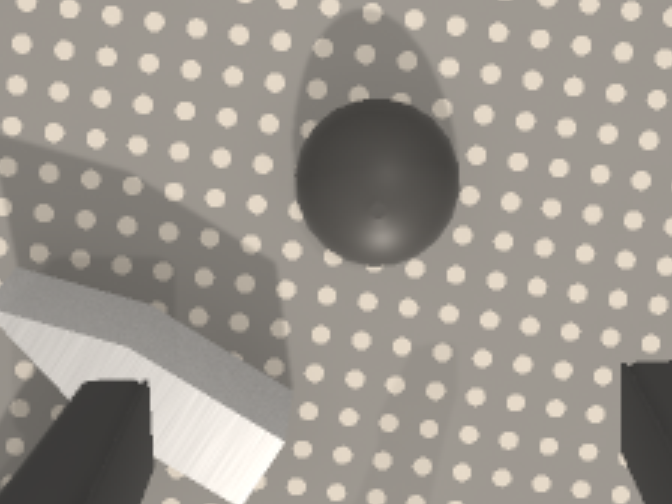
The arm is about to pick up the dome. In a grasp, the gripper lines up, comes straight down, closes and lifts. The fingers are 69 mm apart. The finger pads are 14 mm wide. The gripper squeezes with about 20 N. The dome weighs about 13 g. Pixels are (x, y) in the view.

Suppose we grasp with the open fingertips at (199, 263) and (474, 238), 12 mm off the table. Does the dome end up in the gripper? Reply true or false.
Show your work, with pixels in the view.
Way in: clear.
The fingers overlap it by 9 mm from their tips.
They meet a corner or a slope.
That's too steep for friction to hold.
Answer: false
